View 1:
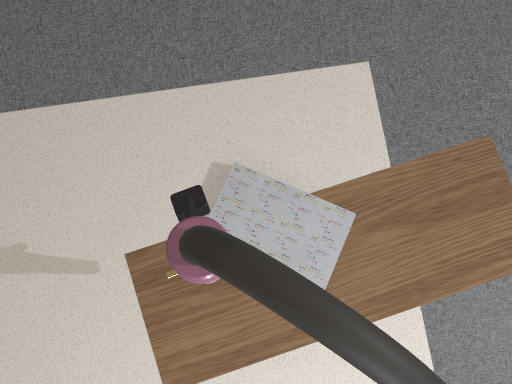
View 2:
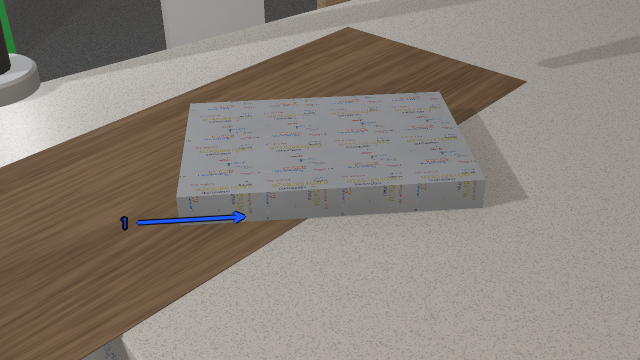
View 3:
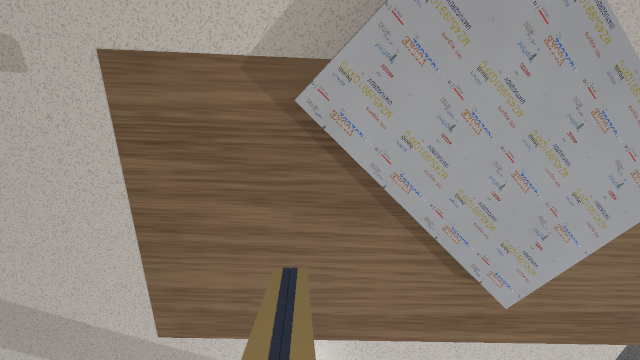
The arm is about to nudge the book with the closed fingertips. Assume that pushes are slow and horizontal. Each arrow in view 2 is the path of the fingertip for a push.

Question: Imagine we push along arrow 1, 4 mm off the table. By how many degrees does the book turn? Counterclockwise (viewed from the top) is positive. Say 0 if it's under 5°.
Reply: 14
